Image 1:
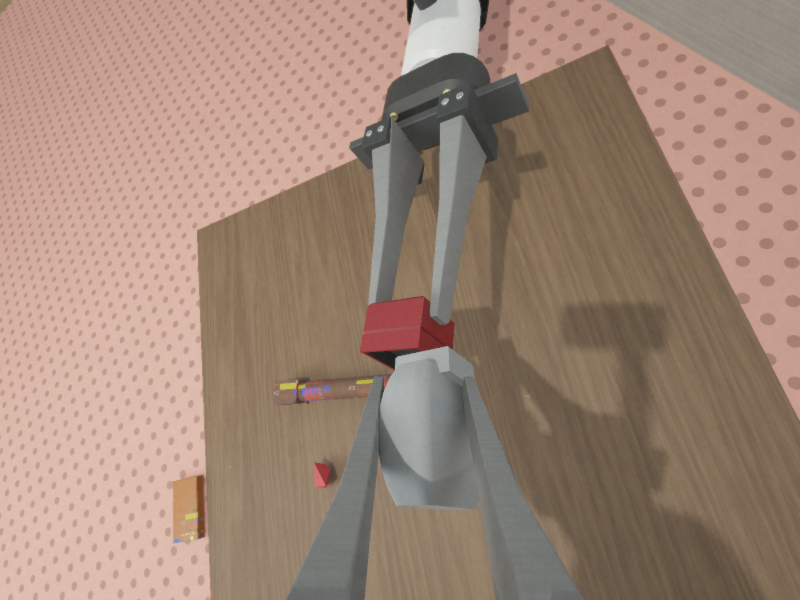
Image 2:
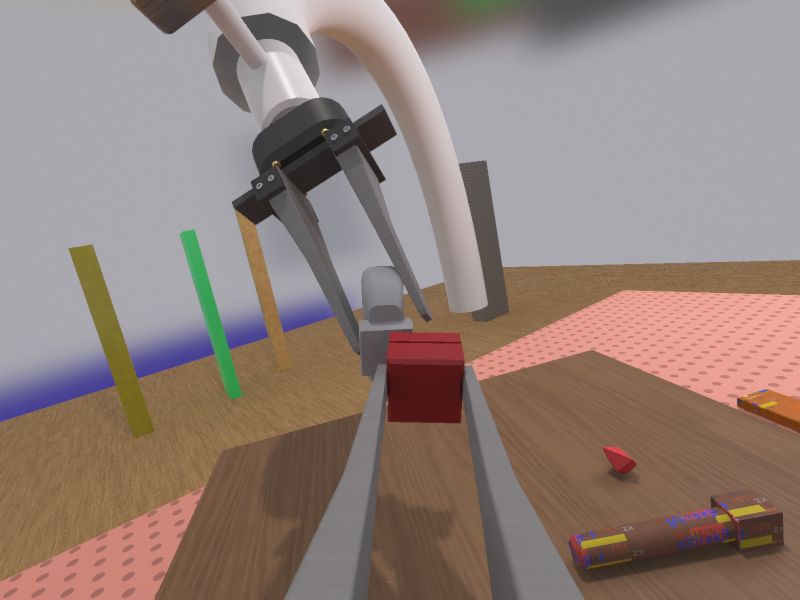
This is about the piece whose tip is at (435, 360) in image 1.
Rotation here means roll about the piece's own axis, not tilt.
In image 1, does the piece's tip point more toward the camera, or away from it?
Away
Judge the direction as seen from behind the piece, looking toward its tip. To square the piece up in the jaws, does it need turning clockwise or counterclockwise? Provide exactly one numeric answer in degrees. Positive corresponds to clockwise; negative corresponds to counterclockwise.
30
